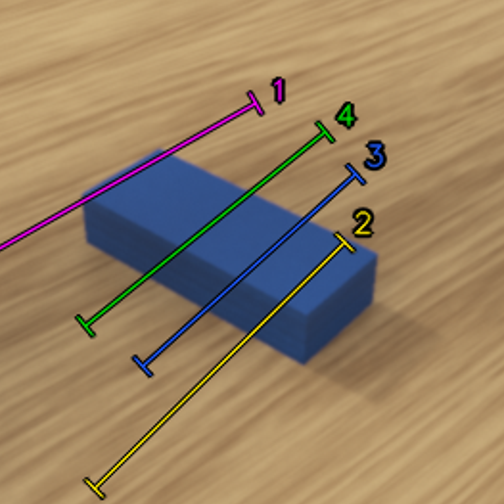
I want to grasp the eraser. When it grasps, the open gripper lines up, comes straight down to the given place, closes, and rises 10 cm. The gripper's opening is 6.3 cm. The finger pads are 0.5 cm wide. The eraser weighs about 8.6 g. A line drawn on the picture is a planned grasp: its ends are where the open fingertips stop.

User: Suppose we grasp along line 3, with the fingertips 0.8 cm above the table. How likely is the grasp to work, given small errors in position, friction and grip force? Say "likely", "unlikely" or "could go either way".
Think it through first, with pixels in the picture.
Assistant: Open fingertips: [142, 366] and [355, 174]
Way in: clear.
The fingers overlap it by 0.3 cm from their tips.
Width at the pads: 2.0 cm
Once gripped, the pads press on it about 5° from head-on.
Weight: about 8.6 g
Center of mass: [225, 247], 0.8 cm horizontally from the middle of where it's gripped
The pads can hold that.
Answer: likely
